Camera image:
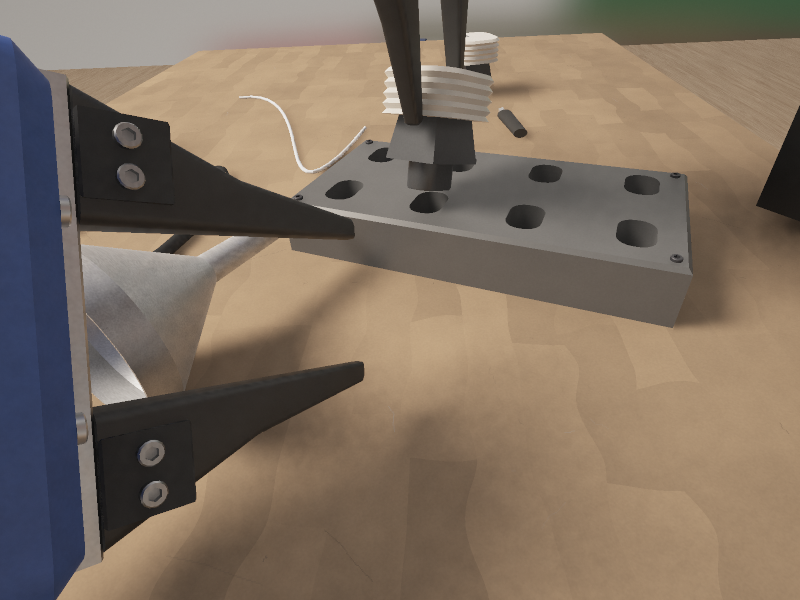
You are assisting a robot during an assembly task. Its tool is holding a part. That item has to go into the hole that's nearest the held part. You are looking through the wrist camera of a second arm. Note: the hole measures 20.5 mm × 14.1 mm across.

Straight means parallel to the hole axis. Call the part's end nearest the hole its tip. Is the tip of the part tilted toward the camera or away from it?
toward
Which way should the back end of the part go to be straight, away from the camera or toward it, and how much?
Toward the camera, 19 degrees.
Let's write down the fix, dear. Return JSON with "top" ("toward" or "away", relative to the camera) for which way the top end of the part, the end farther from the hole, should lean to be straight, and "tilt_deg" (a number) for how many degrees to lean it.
{"top": "toward", "tilt_deg": 19}
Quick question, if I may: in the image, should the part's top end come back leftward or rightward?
It should come back 7° leftward.
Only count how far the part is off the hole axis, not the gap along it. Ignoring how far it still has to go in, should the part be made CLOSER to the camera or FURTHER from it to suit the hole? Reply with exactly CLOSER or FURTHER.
FURTHER
